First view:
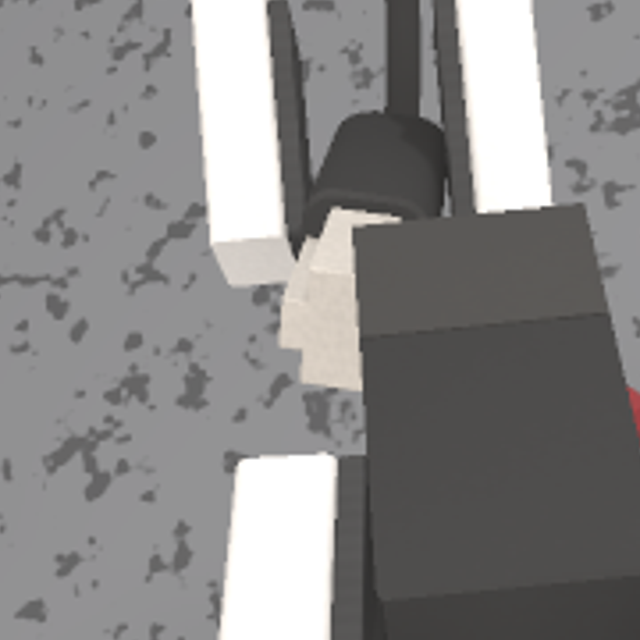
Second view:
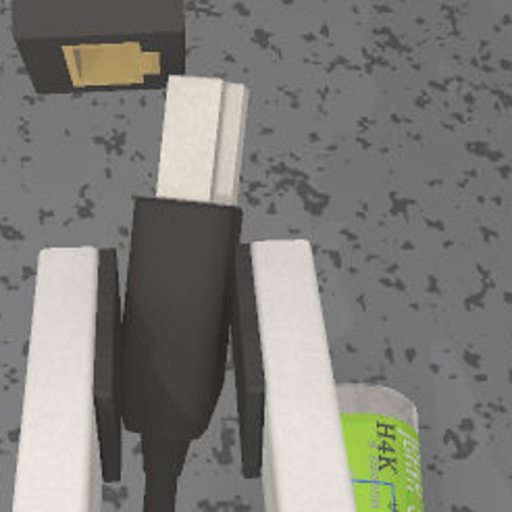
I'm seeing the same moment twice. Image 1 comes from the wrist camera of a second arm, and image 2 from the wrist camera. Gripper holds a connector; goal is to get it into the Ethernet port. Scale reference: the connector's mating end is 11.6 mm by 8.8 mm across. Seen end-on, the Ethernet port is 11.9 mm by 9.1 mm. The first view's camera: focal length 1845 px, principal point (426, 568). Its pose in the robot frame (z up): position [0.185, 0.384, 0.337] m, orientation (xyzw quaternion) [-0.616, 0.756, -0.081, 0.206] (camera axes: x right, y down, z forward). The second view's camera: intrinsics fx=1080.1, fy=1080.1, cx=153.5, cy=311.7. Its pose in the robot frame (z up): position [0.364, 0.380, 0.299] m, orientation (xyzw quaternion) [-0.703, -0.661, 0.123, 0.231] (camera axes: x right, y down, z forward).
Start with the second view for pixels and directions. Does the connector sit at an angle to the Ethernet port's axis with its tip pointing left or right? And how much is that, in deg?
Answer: 8 degrees right
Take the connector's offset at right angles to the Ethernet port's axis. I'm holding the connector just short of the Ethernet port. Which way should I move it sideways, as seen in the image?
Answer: Left.
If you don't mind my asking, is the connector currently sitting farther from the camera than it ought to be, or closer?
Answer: farther
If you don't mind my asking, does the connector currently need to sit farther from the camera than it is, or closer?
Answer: closer
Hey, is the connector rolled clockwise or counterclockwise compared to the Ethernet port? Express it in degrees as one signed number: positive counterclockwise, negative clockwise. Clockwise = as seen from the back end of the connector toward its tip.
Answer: 10
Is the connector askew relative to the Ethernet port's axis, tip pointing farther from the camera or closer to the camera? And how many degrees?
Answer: 13 degrees closer
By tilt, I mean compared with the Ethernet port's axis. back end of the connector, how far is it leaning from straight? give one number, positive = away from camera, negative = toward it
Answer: +13°
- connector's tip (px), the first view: (340, 332)
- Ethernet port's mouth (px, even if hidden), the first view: (474, 309)
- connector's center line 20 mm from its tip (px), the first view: (367, 248)
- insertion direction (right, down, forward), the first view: [0.07, 0.69, -0.72]
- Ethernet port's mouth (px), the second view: (104, 65)
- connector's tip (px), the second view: (203, 82)
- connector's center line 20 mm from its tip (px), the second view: (186, 241)
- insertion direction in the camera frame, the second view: [-0.04, -0.99, 0.12]
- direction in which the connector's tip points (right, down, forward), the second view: [0.10, -0.99, -0.10]
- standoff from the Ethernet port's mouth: 2 mm
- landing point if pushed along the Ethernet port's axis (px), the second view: (202, 67)
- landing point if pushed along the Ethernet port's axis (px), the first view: (340, 345)
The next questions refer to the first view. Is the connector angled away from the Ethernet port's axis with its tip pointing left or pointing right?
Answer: left
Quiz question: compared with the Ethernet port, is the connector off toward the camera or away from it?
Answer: Away from it
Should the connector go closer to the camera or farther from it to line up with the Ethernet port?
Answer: Closer
